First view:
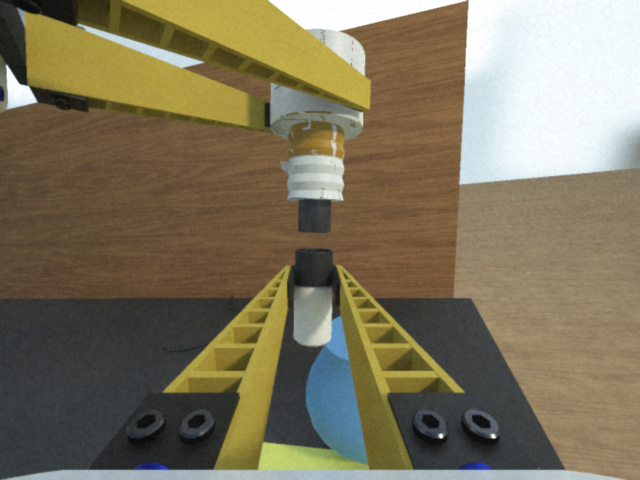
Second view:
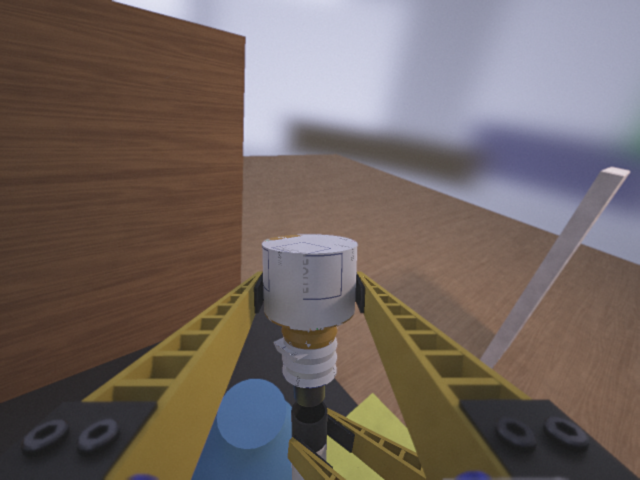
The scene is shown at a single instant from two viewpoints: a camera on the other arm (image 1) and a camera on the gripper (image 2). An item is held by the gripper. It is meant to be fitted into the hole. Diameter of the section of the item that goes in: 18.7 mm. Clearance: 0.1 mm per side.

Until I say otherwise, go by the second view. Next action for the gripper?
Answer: It's lined up and straight, so push it straight in.
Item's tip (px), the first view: (314, 231)
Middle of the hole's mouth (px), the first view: (314, 250)
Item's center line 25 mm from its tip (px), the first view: (315, 187)
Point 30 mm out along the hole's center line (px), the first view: (315, 196)
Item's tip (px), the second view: (309, 395)
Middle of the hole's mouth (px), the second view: (309, 410)
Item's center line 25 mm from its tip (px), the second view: (309, 357)
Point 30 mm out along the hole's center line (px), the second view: (309, 365)
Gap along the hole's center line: 10 mm
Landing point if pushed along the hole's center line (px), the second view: (309, 410)
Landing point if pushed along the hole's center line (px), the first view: (314, 250)
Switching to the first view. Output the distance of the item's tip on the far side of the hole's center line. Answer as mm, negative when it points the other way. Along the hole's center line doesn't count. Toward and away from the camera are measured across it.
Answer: 0
